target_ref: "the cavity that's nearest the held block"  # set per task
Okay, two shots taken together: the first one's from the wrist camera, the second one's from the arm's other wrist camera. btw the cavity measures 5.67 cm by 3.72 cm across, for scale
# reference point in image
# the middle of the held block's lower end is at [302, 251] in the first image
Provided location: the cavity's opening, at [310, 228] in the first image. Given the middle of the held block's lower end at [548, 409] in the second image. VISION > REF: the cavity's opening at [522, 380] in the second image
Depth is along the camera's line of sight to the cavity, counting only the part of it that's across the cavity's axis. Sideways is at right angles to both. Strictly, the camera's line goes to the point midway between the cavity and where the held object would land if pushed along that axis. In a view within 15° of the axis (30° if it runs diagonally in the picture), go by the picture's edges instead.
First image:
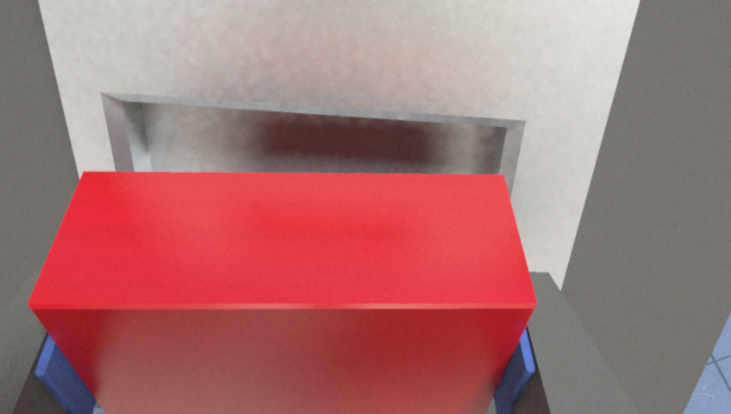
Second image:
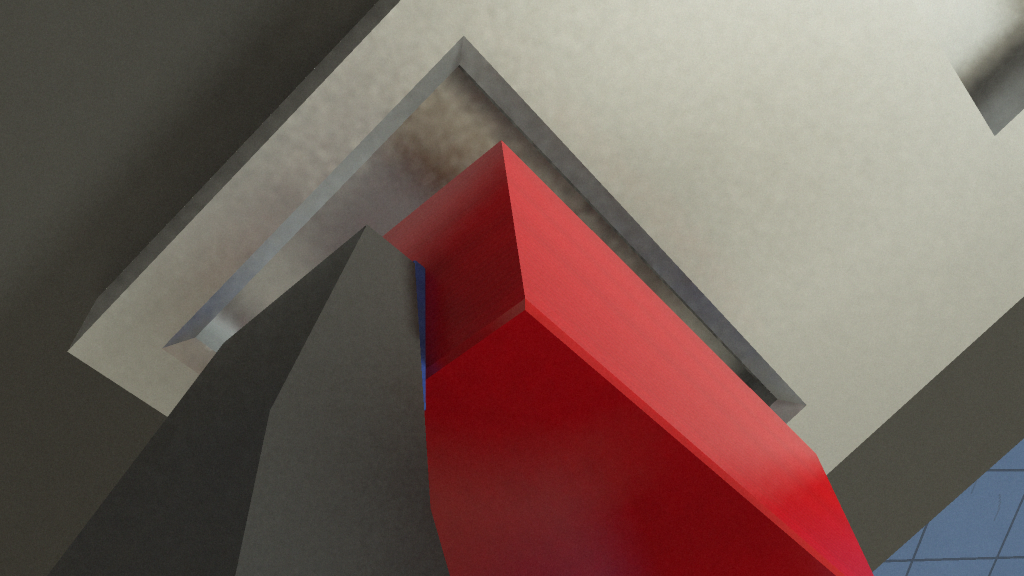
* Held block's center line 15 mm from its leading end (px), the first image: [297, 342]
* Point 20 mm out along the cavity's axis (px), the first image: [287, 310]
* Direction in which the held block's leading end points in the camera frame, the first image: [-0.03, -0.74, 0.67]
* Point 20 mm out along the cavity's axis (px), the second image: [579, 487]
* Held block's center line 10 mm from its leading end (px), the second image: [560, 490]
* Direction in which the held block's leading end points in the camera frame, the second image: [-0.08, -0.62, 0.78]
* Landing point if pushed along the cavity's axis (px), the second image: [528, 374]
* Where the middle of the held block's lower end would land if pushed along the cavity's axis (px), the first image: [310, 223]

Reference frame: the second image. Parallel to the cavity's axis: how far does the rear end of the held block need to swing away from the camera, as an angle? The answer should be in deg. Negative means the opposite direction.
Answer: -11

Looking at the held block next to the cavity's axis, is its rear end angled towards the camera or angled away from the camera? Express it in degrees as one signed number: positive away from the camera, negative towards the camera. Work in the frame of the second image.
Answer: 11

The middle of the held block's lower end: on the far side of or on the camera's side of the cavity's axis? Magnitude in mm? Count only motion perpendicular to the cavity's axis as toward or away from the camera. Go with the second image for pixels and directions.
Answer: 0.3 mm to the camera's side

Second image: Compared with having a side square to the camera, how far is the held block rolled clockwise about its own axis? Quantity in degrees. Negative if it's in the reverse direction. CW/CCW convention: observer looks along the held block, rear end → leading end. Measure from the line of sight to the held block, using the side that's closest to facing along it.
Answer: -33

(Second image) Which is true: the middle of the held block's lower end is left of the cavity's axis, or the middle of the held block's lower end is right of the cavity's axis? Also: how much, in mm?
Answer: 0.9 mm right

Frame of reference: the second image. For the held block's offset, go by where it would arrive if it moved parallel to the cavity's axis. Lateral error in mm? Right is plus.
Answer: 0.9 mm

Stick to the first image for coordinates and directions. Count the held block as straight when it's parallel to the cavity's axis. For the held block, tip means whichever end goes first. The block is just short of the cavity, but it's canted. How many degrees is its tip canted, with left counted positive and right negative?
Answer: +10°

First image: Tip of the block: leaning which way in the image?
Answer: Left
